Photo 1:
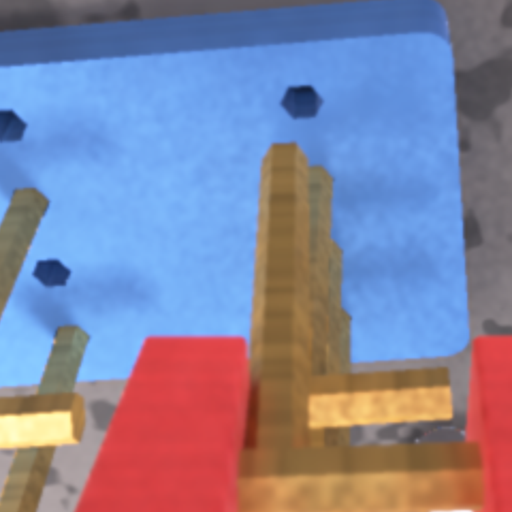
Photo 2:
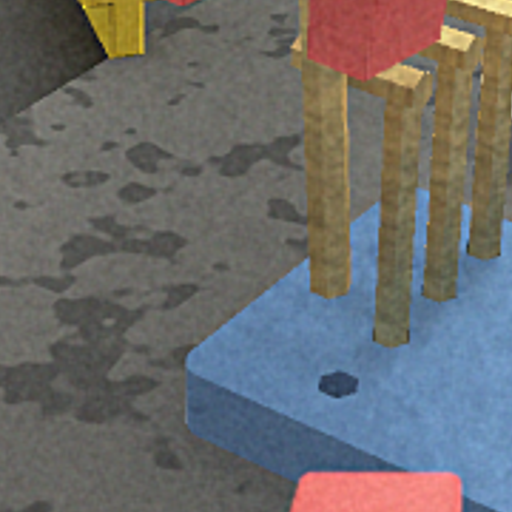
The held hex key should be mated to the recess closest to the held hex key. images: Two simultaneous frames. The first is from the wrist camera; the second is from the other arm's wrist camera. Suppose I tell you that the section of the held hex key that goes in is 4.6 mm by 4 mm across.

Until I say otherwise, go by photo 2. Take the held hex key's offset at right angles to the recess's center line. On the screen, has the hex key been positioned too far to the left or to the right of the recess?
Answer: It has been positioned too far to the left.
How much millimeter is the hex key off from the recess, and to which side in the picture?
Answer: 1.2 mm to the left
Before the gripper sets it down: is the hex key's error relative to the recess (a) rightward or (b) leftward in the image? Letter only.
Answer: b
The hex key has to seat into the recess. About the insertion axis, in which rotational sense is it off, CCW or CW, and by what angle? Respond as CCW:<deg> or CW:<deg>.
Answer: CW:5
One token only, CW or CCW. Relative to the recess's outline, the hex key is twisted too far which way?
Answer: CW
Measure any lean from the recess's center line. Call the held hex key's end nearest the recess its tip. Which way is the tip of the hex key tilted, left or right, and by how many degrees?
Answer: Right, 3 degrees
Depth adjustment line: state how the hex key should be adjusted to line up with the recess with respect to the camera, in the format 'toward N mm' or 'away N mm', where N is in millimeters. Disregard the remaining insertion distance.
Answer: away 2.9 mm
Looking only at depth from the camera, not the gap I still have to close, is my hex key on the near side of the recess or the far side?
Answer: It's on the near side.
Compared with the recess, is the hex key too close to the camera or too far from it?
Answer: Too close
